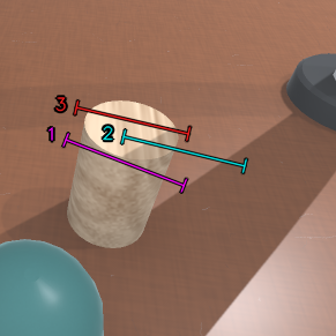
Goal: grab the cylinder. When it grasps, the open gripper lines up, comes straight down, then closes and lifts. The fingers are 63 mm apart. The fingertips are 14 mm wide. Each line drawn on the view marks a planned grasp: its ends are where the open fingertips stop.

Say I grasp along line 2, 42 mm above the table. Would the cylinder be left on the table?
Yes.
